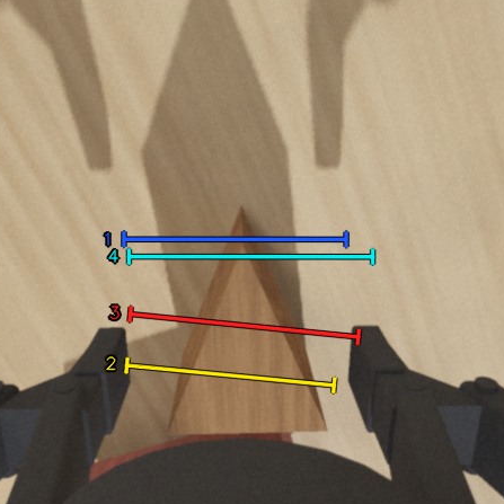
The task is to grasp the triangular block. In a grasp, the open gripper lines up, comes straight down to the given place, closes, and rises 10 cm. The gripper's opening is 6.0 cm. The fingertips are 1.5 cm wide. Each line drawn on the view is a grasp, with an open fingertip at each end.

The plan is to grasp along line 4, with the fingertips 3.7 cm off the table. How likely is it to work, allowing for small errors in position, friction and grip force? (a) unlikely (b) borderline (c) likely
c
